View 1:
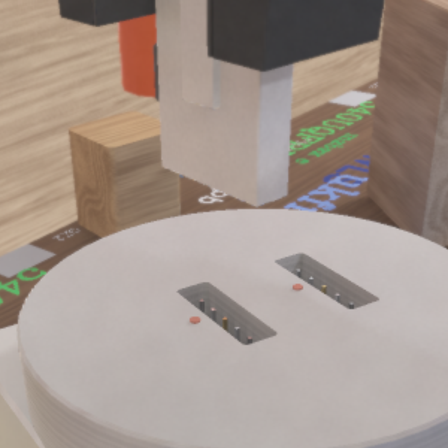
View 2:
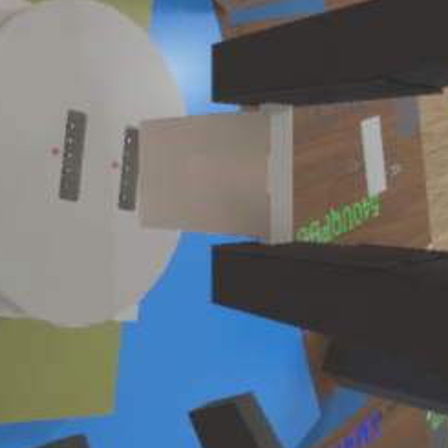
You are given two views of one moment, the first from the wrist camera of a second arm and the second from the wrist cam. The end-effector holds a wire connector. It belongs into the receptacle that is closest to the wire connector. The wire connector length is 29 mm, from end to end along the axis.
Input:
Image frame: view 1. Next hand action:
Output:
Roll the wire connector 8.4° clockwise, as seen from its rear end. Move the wire connector 1 mm to the right and 7 mm away from the viewer. Then slide it straight in.
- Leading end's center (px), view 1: [221, 180]
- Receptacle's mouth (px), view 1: [224, 311]
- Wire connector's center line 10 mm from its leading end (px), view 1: [221, 119]
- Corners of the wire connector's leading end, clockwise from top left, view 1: [160, 166], [191, 157], [289, 196], [256, 208]
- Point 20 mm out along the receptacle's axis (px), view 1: [224, 210]
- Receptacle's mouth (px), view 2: [73, 155]
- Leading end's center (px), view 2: [148, 173]
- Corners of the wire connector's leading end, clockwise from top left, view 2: [138, 120], [158, 121], [158, 226], [138, 227]
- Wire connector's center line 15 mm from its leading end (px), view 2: [210, 173]
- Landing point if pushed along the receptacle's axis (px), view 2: [59, 174]
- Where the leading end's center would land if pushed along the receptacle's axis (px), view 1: [221, 331]
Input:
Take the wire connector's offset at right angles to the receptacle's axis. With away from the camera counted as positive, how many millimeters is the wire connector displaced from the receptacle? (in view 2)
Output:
-5 mm
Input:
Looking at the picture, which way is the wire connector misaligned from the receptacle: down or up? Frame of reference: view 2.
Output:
Down
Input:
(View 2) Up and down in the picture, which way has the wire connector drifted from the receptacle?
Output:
Down
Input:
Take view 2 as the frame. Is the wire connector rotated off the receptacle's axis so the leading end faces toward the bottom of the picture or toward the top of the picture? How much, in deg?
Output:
0.3° up
